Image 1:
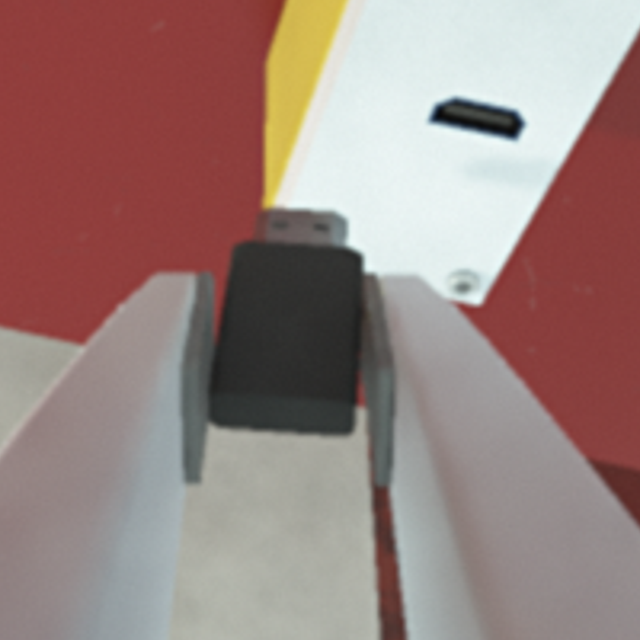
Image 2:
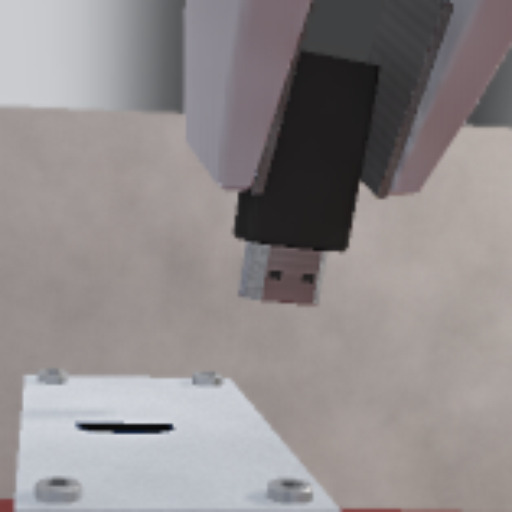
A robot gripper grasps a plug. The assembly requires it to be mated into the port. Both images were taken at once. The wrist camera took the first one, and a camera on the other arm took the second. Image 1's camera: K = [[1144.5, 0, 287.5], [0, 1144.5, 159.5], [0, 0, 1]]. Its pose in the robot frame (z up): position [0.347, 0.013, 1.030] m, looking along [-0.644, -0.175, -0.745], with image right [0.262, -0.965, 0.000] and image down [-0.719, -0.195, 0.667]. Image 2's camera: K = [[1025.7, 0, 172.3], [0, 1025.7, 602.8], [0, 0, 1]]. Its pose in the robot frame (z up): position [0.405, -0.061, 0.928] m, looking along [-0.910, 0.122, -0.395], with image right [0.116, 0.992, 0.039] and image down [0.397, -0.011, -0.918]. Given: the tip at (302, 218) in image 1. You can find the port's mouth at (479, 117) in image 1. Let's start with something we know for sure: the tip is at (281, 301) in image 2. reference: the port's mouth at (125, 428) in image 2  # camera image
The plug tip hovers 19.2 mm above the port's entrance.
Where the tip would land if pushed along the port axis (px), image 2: (272, 414)
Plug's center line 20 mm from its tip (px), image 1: (291, 317)
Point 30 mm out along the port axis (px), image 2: (129, 232)
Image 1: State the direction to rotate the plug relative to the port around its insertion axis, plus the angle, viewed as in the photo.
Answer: clockwise, 15°
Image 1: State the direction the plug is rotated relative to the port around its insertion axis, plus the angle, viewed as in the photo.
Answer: counterclockwise, 15°
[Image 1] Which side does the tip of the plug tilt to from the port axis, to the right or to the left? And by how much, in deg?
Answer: 5° right
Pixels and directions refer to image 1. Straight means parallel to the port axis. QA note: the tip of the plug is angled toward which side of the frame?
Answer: Right
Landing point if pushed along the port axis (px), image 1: (301, 135)
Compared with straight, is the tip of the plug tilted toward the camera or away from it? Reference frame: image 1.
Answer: The tip is tilted 2° away from the camera.
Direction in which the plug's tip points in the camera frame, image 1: [0.08, -0.64, 0.76]
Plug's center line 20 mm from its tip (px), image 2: (301, 173)
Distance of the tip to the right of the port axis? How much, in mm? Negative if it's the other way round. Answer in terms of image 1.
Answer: -28.9
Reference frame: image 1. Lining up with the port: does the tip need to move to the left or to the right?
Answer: Right
